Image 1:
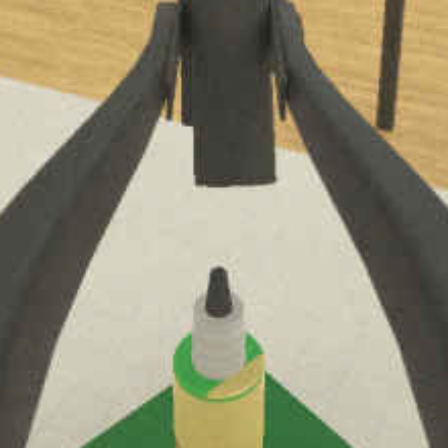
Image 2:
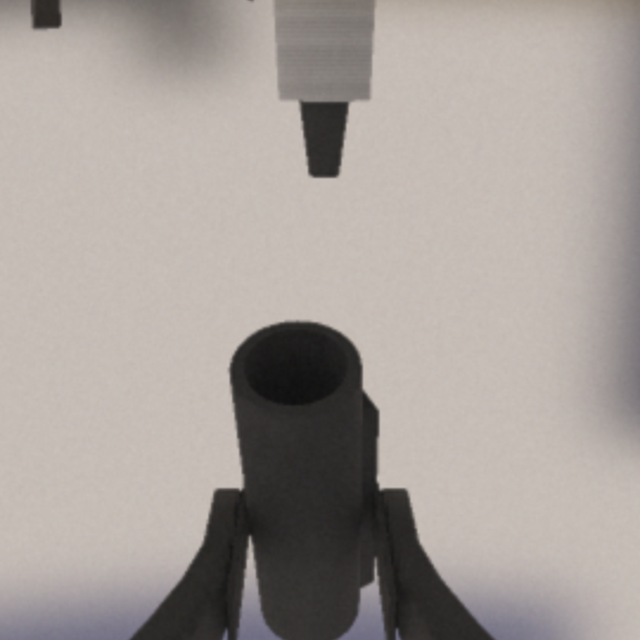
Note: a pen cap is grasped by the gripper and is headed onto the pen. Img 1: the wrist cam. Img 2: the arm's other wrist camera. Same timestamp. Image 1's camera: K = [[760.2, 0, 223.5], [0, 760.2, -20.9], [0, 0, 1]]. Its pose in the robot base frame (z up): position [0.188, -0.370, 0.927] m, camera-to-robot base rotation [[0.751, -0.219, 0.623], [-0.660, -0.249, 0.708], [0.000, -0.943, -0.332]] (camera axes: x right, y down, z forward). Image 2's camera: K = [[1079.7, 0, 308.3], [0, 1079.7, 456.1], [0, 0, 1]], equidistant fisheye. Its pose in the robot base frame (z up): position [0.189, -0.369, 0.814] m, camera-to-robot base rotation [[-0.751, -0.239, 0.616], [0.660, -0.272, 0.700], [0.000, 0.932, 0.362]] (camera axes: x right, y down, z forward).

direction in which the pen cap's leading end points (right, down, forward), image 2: [-0.03, -0.61, -0.79]
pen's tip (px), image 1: (218, 272)
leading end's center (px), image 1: (235, 184)
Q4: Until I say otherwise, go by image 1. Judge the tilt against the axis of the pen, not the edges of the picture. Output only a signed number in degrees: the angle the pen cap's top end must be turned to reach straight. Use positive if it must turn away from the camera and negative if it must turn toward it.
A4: -31
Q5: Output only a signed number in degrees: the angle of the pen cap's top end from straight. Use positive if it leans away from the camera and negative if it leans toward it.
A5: 31
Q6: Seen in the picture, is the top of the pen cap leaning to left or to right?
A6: left
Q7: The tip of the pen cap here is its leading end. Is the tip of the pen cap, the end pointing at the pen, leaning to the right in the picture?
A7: Yes
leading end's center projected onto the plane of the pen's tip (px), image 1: (234, 278)
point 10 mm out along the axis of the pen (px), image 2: (323, 266)
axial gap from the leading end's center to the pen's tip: 21 mm
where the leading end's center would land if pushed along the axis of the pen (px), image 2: (295, 177)
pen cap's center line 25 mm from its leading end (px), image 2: (303, 497)
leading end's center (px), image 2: (295, 366)
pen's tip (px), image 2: (324, 176)
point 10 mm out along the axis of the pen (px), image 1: (218, 228)
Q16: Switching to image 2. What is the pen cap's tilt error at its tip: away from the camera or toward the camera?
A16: The tip is off by 31° toward the camera.
